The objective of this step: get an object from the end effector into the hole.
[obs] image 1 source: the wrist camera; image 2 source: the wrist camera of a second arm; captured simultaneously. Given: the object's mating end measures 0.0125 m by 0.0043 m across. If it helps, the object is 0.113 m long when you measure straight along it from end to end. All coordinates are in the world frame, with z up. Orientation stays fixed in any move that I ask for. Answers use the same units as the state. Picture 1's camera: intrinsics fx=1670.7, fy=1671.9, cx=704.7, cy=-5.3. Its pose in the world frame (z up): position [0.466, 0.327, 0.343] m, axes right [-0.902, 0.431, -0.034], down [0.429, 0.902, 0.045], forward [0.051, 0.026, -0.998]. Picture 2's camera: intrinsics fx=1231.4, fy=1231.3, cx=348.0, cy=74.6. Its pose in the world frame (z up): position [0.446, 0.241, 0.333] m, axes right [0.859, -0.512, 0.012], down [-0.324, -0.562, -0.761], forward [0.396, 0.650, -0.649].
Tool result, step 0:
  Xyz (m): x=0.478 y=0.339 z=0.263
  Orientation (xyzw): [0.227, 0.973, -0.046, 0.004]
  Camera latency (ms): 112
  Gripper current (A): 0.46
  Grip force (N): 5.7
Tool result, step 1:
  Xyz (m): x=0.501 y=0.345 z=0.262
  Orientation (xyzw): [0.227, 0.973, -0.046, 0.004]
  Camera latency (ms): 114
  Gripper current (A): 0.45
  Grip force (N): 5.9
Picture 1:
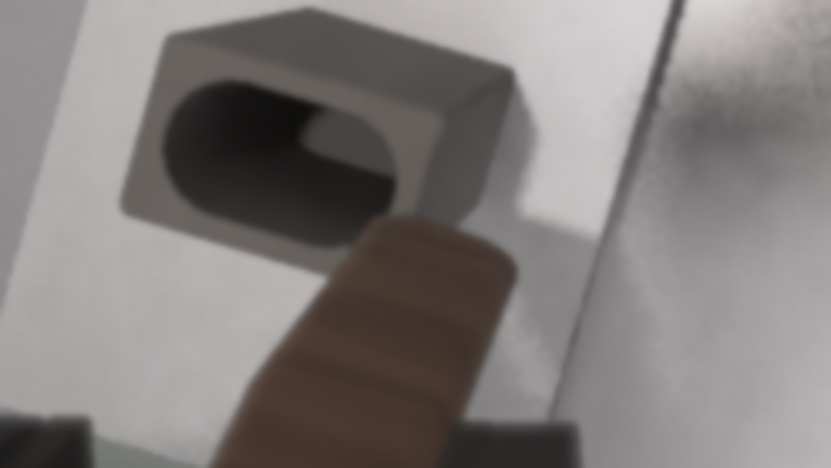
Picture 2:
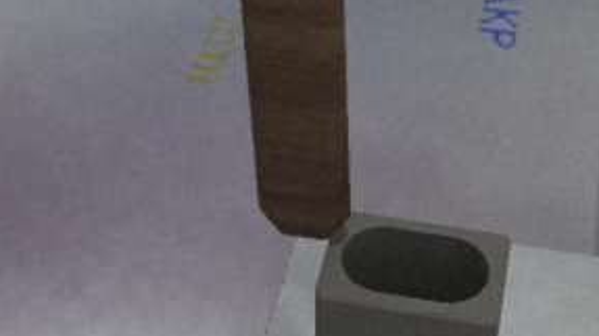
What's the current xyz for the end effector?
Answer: x=0.501 y=0.345 z=0.262
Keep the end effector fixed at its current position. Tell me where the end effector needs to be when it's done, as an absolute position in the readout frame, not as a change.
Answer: x=0.501 y=0.345 z=0.262
